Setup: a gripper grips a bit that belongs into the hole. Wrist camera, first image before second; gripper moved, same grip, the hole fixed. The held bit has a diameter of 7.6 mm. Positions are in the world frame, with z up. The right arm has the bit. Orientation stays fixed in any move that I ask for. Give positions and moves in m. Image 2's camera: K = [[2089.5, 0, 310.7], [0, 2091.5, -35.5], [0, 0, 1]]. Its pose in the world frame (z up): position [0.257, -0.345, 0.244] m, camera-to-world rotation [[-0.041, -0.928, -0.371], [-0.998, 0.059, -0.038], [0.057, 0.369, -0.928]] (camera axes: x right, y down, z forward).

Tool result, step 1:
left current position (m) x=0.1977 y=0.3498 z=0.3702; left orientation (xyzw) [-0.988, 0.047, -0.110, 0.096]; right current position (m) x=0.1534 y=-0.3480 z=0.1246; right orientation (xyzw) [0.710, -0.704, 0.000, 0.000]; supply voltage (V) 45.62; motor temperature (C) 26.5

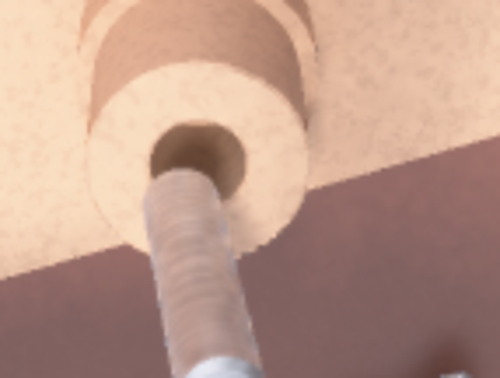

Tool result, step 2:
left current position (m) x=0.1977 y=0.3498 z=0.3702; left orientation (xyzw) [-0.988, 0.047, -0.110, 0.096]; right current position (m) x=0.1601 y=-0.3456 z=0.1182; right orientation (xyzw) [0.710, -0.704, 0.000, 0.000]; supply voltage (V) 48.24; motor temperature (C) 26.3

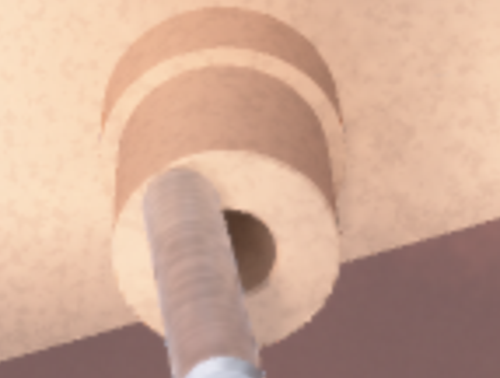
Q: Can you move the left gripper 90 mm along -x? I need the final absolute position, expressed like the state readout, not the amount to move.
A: x=0.1077 y=0.3498 z=0.3702
